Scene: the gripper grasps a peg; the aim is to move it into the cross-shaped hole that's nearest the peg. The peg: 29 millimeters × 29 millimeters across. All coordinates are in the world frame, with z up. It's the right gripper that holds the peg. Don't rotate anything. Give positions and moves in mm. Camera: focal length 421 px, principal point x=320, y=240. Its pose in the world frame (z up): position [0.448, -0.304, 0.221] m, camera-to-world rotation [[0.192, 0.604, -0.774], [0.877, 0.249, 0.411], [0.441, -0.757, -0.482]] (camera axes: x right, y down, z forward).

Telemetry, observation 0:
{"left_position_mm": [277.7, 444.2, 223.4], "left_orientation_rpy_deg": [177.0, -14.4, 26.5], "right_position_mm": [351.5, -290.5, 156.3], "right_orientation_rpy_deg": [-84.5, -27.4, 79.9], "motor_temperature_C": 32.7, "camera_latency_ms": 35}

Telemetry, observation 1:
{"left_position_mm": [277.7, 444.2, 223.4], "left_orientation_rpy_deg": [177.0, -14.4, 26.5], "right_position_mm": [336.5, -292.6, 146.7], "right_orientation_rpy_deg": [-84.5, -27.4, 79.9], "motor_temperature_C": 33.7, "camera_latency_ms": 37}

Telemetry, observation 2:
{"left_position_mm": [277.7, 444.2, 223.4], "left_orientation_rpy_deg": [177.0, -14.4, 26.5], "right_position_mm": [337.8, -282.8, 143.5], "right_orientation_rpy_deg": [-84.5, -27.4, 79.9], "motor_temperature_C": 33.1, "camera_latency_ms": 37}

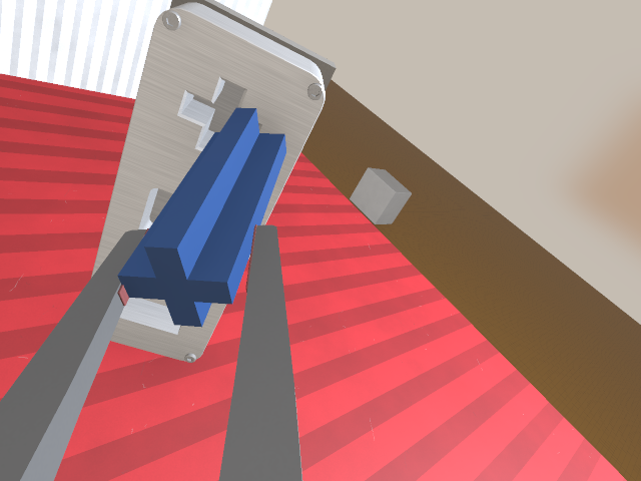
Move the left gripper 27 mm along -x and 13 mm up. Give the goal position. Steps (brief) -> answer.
Now at [277.7, 444.2, 223.4]
Move by [-27.0, 0.0, 13.0]
x: 277.7 - 27.0 = 250.7
y: 444.2 + 0.0 = 444.2
z: 223.4 + 13.0 = 236.4
Final answer: [250.7, 444.2, 236.4]
